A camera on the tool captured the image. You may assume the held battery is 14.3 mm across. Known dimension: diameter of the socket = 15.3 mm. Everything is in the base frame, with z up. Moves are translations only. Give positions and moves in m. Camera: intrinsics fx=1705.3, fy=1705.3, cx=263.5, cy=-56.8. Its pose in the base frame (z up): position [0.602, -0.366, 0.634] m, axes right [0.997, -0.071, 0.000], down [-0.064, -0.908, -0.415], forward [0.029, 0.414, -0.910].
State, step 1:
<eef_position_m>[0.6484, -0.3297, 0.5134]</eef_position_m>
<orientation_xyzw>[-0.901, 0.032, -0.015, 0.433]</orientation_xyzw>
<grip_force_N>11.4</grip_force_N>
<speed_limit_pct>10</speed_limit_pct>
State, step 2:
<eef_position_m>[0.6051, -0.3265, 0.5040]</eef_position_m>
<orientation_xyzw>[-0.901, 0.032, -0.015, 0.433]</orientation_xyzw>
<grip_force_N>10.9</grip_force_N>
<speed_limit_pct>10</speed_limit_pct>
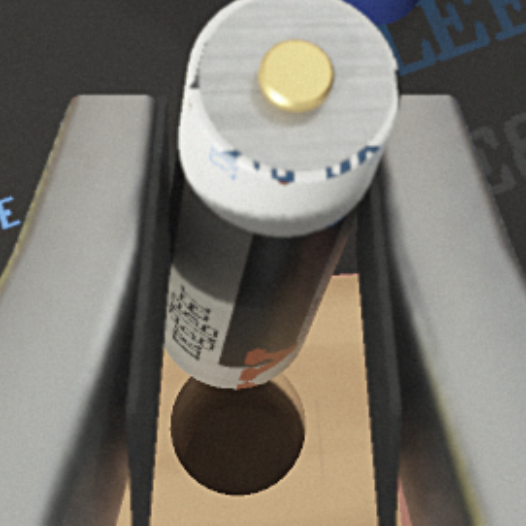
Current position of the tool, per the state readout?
[0.6051, -0.3265, 0.5040]
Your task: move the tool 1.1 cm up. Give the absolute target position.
[0.6051, -0.3265, 0.5150]
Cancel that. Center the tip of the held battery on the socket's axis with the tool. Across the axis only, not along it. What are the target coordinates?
[0.6048, -0.3304, 0.5040]
